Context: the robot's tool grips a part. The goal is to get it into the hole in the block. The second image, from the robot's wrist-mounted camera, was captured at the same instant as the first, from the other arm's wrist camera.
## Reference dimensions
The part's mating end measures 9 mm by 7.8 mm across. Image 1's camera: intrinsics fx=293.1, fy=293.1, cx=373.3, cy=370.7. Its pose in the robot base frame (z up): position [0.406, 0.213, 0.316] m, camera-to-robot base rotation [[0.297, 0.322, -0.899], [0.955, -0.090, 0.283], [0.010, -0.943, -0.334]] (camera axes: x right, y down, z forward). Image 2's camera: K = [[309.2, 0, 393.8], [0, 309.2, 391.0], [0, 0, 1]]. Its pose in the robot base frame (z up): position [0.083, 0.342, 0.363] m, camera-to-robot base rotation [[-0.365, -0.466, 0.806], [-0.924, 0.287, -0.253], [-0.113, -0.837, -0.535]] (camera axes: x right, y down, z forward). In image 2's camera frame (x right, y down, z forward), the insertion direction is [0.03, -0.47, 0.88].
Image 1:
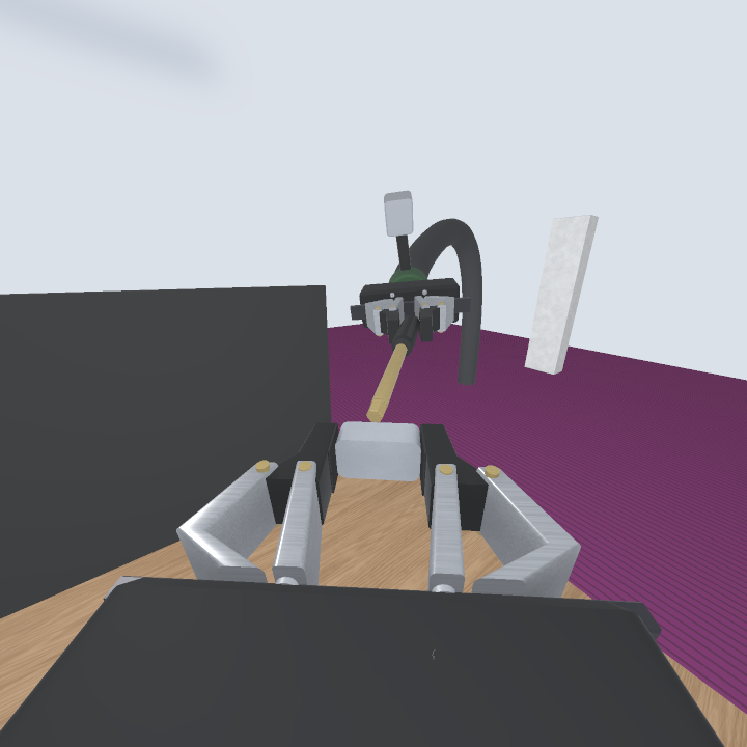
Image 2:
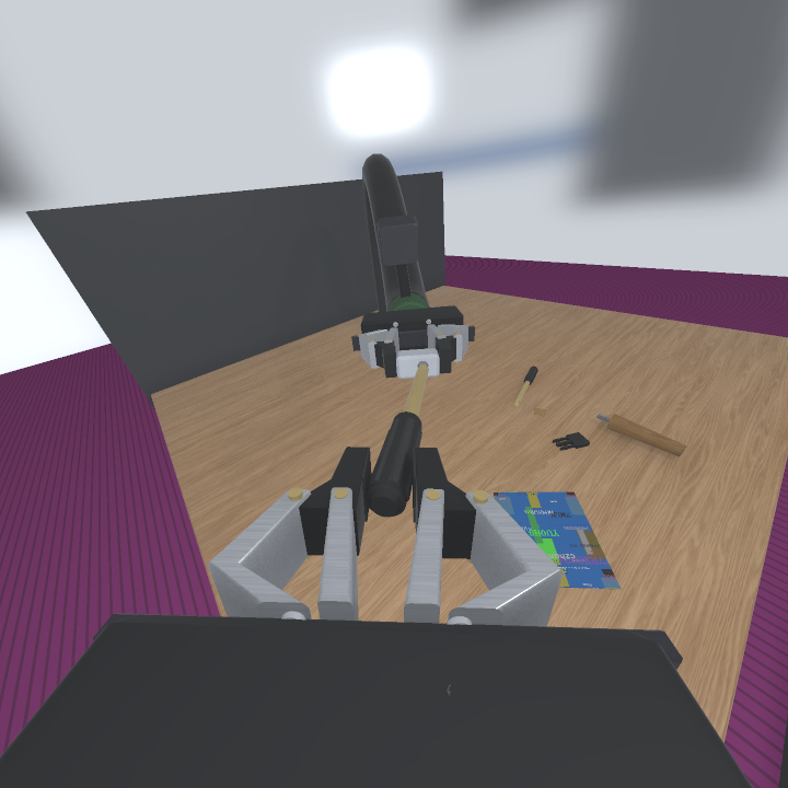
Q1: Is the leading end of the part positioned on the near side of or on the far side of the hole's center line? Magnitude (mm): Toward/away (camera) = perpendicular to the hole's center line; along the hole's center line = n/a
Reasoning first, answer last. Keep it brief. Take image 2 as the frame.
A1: Image 2: tip at (423, 368), hole at (422, 365)
Image 1: tip at (374, 416), hole at (371, 434)
Let g be the gap along the axis, d the offset away from image 2's camera, and s the offset to the right in image 2
s ≈ 0.0 mm
In image 2 it looks 2.5 mm out along the axis: 0.4 g + 0.92 d = 2.5
In image 1 it looks 9.1 mm out along the axis: 0.6 g - 0.8 d - 0.07 s = 9.1
Solving: g = 11.9 mm, d = -2.5 mm
So: near side, 2.5 mm
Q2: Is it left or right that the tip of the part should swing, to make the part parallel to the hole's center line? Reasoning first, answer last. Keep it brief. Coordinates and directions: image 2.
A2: Tip at (423, 368)
50 mm back along its center line: (415, 395)
If it were straight, that would be at (427, 400)
The difference has a component of 11.0 px left
At about 1.55 px/mm, that's 11.0 / 1.55 = 7.1 mm
Its rear end leans asin(7.1 / 50) = 8° that way, so its tip points right
So: left
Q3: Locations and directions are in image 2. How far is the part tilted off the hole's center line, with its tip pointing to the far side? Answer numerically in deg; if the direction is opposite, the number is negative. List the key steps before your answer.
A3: Tip at (423, 368)
50 mm back along its center line: (415, 395)
If it were straight, that would be at (427, 400)
The difference has a component of 5.7 px to the near side
At about 1.35 px/mm, that's 5.7 / 1.35 = 4.2 mm
Its rear end leans asin(4.2 / 50) = 5° that way, so its tip points to the far side
So: 5
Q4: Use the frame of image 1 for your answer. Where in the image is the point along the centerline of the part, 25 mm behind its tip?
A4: (384, 390)
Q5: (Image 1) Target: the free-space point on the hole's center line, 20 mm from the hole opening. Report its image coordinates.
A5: (375, 412)
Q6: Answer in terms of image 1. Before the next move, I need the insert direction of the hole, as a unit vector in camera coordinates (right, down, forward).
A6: [-0.10, 0.41, -0.91]
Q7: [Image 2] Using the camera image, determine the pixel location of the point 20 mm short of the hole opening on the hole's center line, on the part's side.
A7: (424, 376)
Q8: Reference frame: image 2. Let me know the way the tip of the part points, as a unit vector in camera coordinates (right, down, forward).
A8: [0.18, -0.41, 0.89]
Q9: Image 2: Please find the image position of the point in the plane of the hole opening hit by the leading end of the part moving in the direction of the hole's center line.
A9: (422, 363)
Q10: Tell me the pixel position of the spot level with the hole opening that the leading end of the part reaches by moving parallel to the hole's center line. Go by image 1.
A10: (371, 430)
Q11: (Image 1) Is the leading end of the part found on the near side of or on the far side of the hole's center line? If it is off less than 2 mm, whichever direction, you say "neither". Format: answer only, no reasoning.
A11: near side
